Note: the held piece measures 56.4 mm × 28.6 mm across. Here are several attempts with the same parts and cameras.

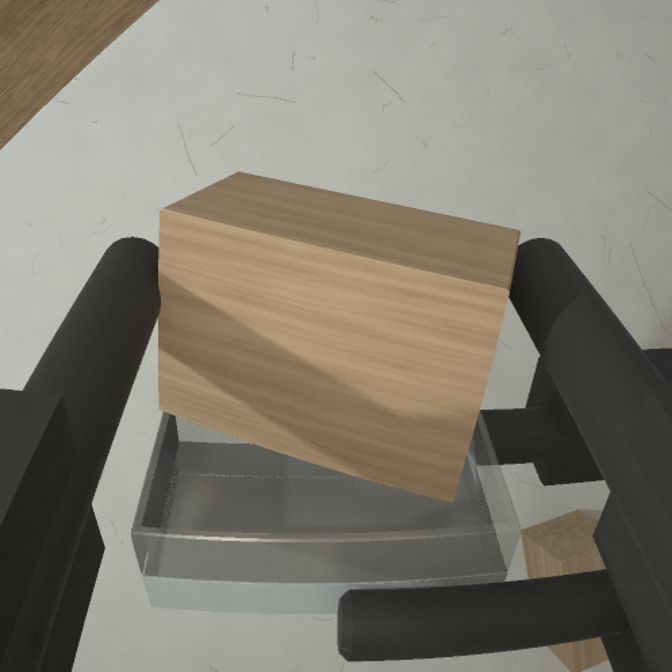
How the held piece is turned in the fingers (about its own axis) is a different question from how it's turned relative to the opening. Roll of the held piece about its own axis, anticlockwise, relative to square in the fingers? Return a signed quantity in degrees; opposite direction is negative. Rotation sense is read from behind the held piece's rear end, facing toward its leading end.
-21.2
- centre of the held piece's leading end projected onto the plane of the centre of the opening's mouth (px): [323, 435]

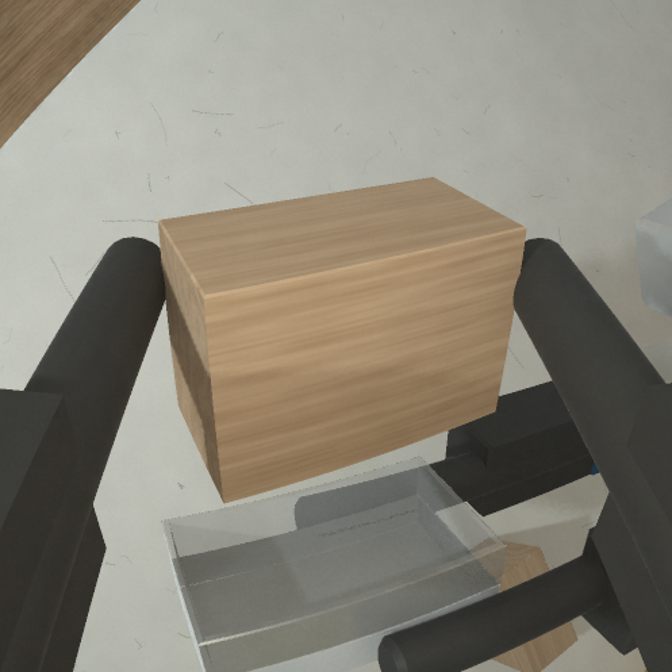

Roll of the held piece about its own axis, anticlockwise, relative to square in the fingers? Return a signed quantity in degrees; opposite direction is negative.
24.3
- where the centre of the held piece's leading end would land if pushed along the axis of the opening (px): [340, 531]

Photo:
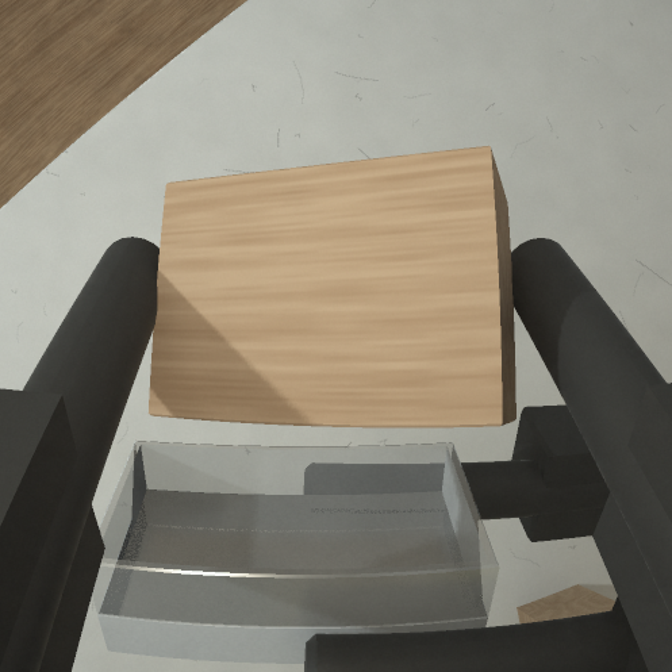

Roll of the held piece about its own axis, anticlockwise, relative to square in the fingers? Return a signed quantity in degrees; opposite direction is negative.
-22.0
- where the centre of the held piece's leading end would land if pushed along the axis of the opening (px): [336, 507]

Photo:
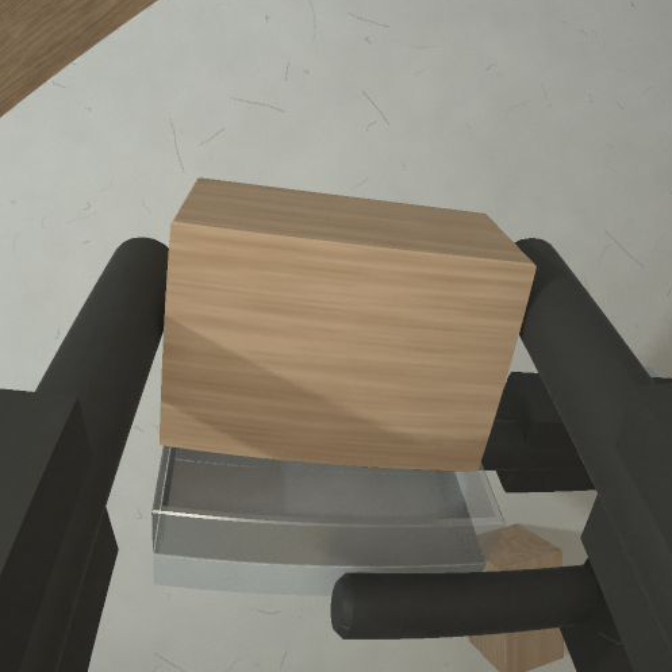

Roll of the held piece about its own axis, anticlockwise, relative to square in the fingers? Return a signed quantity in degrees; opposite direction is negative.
1.2
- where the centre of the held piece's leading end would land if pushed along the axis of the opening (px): [310, 461]

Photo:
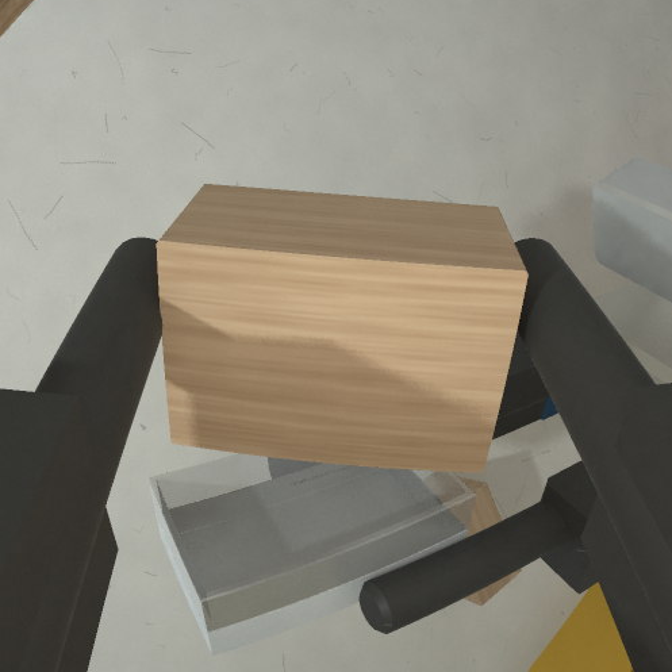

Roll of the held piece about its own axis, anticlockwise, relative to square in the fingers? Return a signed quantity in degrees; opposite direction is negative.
-6.5
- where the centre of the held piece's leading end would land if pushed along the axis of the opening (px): [328, 514]

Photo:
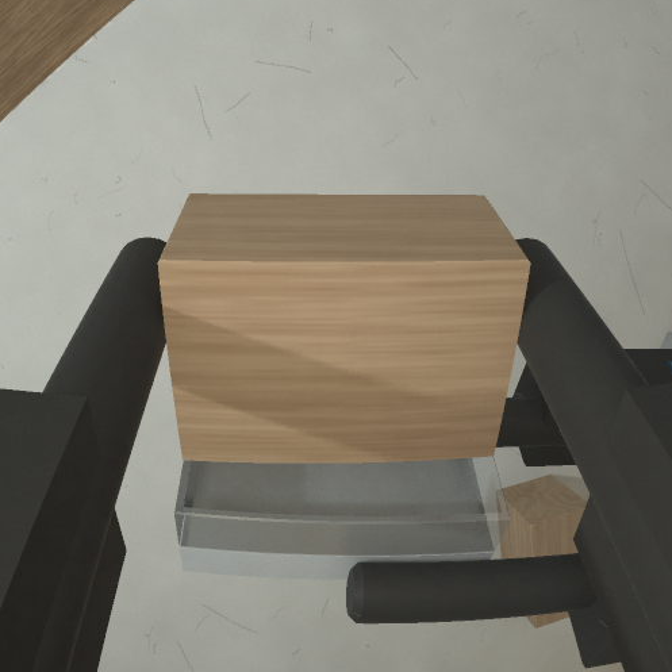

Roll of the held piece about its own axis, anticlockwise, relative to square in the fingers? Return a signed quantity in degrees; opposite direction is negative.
0.0
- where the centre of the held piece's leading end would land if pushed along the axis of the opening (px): [330, 459]

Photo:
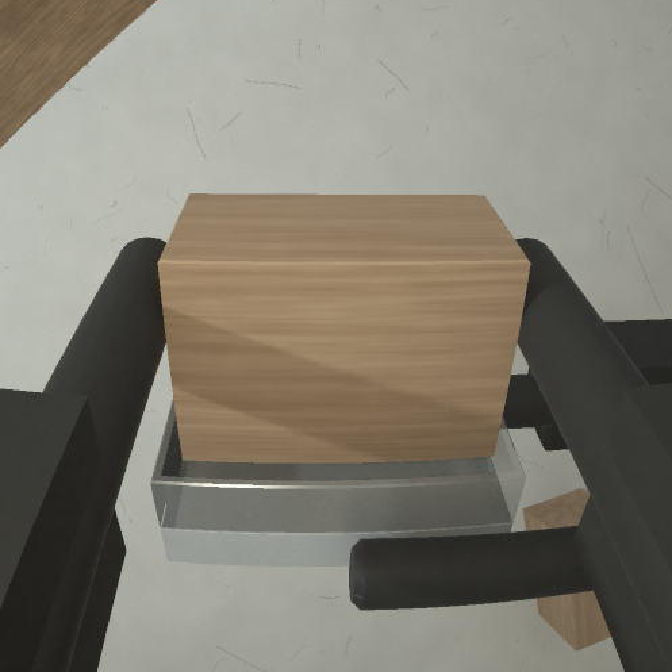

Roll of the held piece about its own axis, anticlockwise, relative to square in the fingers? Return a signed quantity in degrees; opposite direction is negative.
0.0
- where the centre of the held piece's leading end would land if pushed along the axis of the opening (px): [336, 416]
